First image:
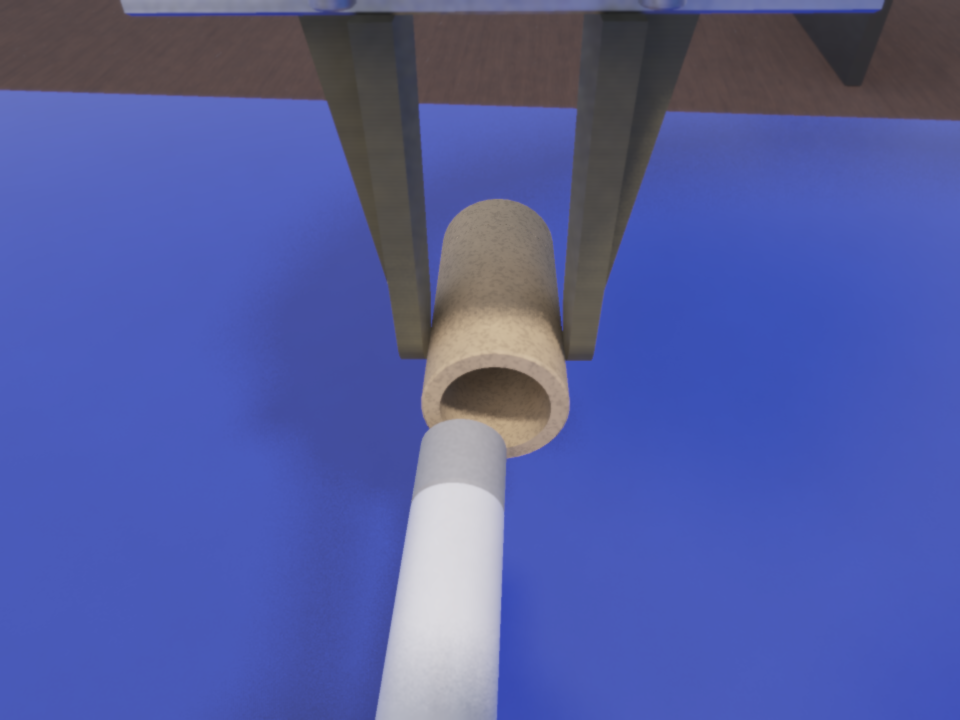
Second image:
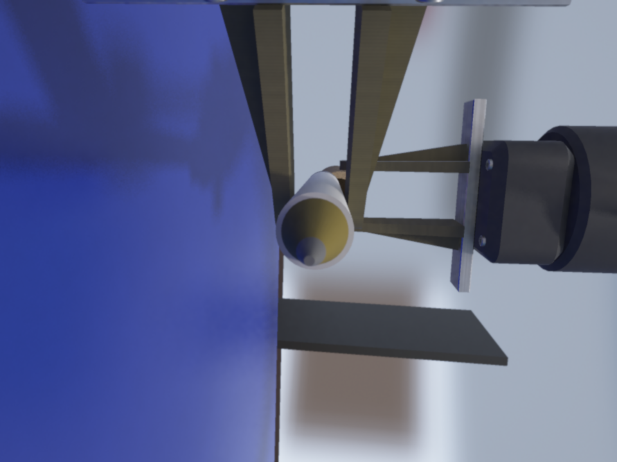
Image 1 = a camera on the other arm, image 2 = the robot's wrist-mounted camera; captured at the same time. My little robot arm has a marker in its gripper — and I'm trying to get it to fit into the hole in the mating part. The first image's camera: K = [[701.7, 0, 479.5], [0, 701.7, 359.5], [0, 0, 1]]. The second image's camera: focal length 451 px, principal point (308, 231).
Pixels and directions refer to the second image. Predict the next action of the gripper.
Move the marker 7.1 mm right and 5.5 mm down in the image. Then slide it straight in.
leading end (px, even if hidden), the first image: (464, 445)
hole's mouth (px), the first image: (495, 409)
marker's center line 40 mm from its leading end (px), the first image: (441, 669)
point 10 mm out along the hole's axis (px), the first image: (494, 453)
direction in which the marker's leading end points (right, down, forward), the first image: [0.06, -0.64, 0.77]
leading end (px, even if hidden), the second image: (322, 187)
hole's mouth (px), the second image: (338, 198)
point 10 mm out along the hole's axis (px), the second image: (338, 201)
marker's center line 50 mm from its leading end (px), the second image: (321, 196)
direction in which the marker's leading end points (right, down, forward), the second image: [0.04, -0.16, 0.99]
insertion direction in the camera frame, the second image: [0.04, -0.19, 0.98]
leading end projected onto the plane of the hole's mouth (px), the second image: (323, 186)
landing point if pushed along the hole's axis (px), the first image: (464, 439)
